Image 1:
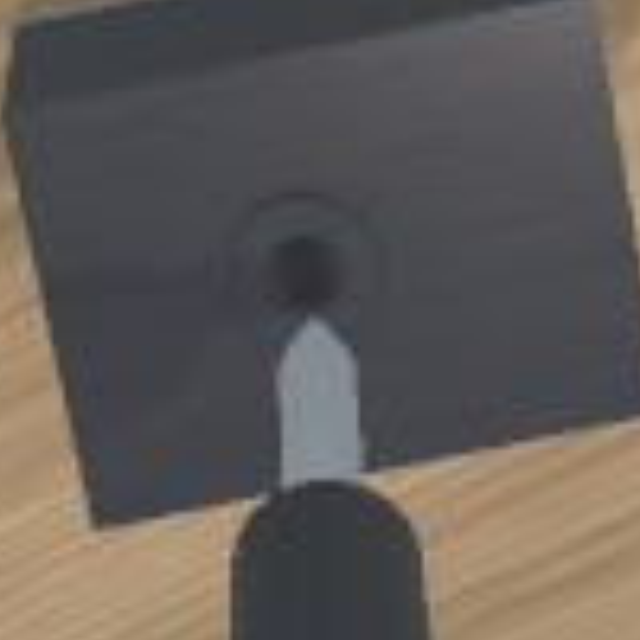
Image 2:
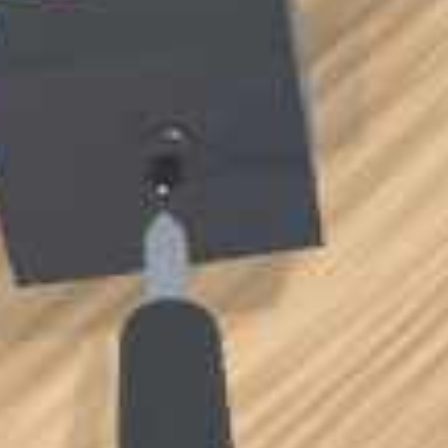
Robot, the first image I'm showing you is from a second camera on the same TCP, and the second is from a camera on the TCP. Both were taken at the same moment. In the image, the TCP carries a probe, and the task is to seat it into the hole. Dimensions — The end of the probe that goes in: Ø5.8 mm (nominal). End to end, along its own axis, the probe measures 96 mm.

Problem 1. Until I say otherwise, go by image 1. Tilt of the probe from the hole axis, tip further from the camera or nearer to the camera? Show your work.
If it were straight, the probe would be seen about 19° from end-on
It's seen about 25° from end-on
Its rear end leans 25 - 19 = 6° further from the camera, so its tip points nearer to the camera
Answer: nearer
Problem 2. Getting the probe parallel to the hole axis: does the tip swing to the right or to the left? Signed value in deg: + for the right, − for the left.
-4
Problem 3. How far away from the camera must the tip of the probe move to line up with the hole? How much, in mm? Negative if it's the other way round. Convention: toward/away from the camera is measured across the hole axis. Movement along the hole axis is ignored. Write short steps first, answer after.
Image 1: tip at [314, 322], hole at [304, 275]
Image 2: tip at [164, 213], hole at [166, 172]
Let g be the gap along the axis, d the offset away from image 1's camera, and s the offset to the right in image 1
s ≈ -0.1 mm
In image 1 it looks 3.8 mm out along the axis: 0.31 g + 0.95 d = 3.8
In image 2 it looks 6.1 mm out along the axis: 0.49 g - 0.84 d + 0.24 s = 6.1
Solving: g = 12.4 mm, d = -0.1 mm
Answer: +0.1
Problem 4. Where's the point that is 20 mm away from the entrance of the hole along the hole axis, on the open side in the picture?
[323, 355]
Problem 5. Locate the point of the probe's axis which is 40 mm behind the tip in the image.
[327, 583]
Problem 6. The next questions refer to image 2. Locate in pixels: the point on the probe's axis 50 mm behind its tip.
[172, 395]
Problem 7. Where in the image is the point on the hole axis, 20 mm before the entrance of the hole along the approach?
[161, 241]
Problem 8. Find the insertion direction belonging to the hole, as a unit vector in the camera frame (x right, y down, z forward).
[0.05, -0.38, 0.92]
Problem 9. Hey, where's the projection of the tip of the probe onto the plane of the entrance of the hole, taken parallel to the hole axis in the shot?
[166, 172]
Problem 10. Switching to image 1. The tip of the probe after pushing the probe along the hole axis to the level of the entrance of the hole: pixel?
[303, 275]
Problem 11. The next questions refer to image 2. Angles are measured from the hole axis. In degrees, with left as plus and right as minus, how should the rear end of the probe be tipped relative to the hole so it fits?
+3°
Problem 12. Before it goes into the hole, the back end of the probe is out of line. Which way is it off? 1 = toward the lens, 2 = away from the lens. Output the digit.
1
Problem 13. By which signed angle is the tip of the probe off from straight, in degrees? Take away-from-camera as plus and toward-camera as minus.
+6°
